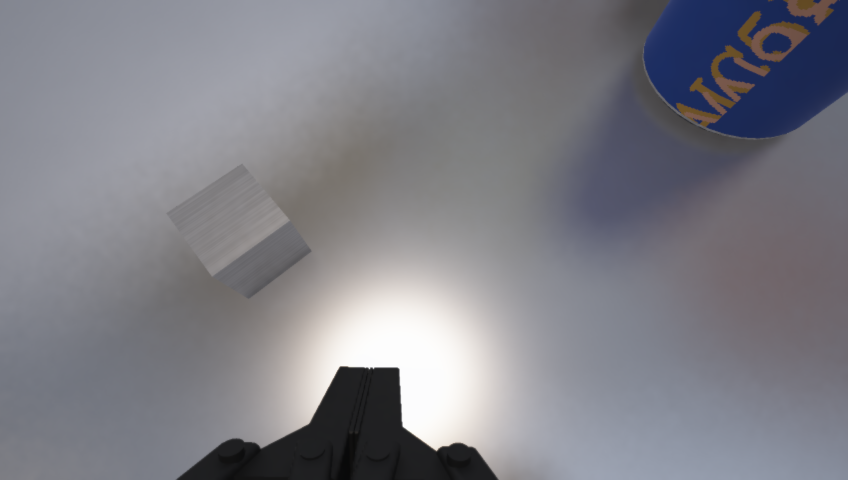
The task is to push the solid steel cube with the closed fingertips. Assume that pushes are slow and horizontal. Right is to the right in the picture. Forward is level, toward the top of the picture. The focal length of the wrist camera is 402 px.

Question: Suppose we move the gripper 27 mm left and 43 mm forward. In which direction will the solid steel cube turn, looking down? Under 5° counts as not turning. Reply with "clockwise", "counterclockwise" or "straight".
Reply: counterclockwise
